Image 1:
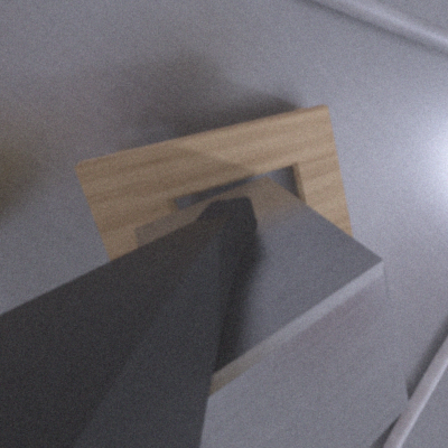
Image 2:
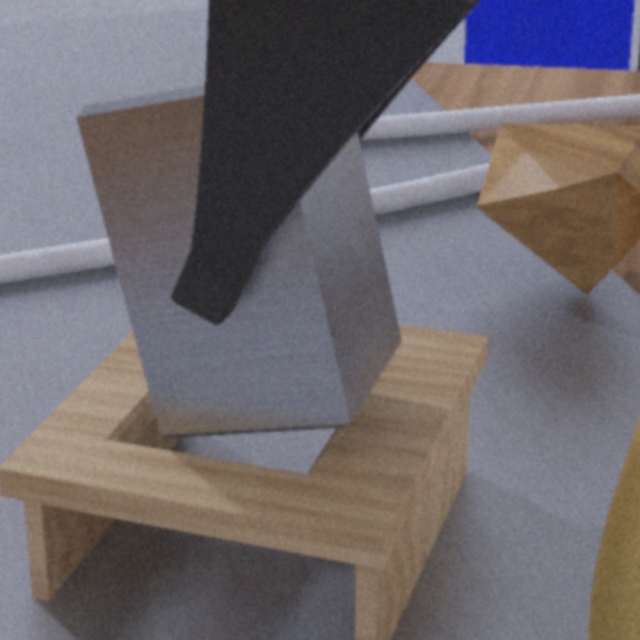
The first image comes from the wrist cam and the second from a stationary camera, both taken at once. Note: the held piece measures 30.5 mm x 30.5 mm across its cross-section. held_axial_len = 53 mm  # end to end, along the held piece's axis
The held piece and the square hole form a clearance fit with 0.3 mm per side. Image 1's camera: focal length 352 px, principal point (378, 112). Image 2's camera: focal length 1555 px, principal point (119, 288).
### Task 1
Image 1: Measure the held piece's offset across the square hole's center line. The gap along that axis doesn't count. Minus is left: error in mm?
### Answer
-7.4 mm
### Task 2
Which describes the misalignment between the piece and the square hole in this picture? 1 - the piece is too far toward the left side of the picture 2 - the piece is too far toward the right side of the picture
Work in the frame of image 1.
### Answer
1
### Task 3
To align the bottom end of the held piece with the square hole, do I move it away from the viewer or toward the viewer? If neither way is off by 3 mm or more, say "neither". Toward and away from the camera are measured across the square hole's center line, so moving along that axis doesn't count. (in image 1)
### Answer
neither
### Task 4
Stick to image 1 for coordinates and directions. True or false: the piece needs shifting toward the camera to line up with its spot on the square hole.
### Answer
True
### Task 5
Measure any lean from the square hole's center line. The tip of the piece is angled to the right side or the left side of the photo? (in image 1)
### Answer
It is angled to the left side.
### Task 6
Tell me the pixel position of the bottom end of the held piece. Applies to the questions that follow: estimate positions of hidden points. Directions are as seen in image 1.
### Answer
(222, 250)
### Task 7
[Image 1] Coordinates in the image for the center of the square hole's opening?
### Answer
(250, 233)
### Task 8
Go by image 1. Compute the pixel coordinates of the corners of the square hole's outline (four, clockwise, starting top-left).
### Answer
(171, 201), (294, 165), (315, 259), (205, 305)
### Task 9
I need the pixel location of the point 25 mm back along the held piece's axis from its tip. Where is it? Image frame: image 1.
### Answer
(255, 302)
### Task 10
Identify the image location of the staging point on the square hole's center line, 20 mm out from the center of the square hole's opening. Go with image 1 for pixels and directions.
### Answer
(259, 274)
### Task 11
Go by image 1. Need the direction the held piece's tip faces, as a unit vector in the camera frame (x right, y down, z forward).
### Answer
[-0.61, -0.12, 0.78]
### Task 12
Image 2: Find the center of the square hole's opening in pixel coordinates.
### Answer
(241, 407)
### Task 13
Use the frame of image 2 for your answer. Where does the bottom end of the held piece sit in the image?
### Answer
(285, 393)
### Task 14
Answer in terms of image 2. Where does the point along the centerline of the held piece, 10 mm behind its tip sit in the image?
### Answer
(271, 335)
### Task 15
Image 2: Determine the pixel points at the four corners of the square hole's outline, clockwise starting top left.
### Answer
(187, 353), (363, 378), (305, 470), (113, 437)
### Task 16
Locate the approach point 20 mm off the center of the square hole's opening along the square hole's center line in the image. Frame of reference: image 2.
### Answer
(238, 292)
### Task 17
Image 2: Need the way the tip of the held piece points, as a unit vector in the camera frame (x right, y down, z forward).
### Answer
[0.25, 0.93, 0.28]
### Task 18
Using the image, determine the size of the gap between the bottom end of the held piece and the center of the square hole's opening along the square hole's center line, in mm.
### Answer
3.7
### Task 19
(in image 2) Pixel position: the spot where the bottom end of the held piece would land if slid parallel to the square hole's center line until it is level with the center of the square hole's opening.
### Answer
(286, 414)
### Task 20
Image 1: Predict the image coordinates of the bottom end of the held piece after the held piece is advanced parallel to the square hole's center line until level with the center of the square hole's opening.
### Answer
(222, 243)
